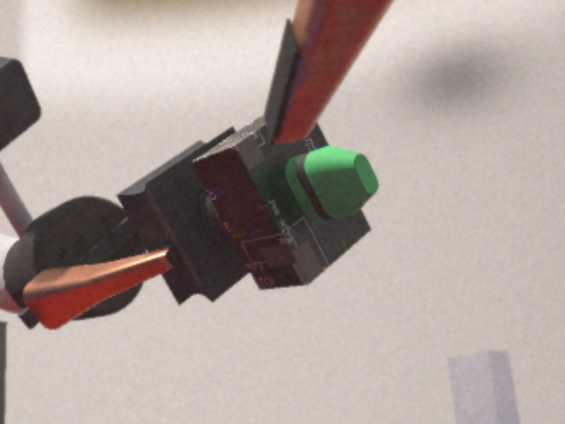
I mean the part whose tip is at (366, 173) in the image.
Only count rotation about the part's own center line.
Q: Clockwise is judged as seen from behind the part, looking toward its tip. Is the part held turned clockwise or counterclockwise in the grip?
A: Counterclockwise
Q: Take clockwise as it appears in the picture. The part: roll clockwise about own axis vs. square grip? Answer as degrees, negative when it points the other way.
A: 7
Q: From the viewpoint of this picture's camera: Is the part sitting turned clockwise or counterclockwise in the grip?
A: Clockwise
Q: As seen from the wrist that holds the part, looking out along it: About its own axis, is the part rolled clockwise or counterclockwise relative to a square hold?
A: Counterclockwise
